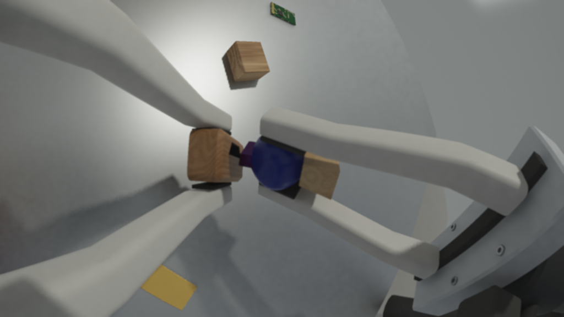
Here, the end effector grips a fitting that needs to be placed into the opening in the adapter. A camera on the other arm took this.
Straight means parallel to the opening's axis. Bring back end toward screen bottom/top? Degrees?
Toward screen top, 9.9°
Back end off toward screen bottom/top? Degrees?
Toward screen bottom, 9.9°
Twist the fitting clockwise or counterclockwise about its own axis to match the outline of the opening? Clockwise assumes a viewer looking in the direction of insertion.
Clockwise
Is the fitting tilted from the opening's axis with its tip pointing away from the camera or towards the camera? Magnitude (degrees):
1.1° away
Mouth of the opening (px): [235, 150]
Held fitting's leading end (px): [244, 150]
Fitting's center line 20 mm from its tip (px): [283, 158]
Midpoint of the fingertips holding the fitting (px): [265, 155]
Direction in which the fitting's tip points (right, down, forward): [-0.98, -0.18, 0.07]
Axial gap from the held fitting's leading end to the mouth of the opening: 4.9 mm
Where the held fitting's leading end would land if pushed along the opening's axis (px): [235, 150]
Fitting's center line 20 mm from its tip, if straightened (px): [283, 151]
